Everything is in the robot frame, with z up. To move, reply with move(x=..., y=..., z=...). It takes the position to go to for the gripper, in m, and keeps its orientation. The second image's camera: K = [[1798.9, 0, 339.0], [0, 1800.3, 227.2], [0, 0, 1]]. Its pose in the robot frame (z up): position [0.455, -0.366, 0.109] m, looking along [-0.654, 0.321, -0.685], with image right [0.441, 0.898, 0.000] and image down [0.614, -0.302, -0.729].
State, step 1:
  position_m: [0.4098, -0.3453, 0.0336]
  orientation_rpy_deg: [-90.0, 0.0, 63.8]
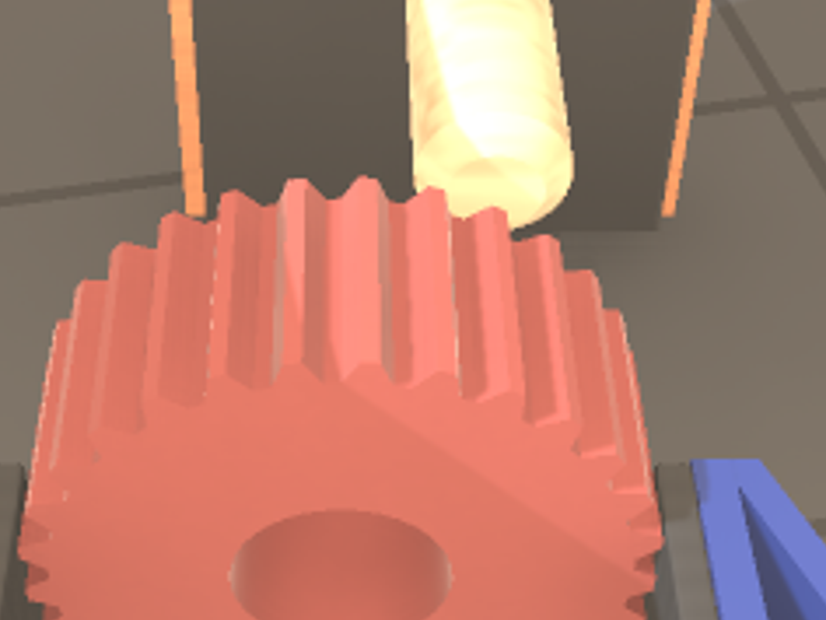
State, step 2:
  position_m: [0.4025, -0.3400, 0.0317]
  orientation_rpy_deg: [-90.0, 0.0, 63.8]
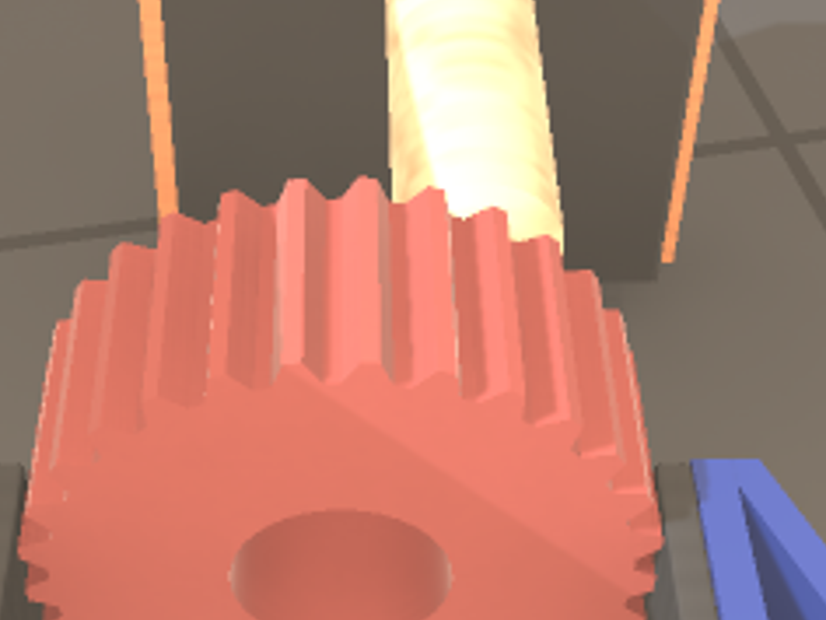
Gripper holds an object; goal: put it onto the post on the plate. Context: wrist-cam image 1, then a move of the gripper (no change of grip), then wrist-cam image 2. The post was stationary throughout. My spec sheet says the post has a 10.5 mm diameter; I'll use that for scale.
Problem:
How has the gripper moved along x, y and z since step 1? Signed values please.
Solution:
[-0.0073, 0.0053, -0.0019]
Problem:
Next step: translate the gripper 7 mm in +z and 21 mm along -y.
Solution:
move(x=0.4025, y=-0.3610, z=0.0387)
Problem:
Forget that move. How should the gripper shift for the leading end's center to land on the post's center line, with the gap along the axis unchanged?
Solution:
move(x=0.4063, y=-0.3323, z=0.0294)
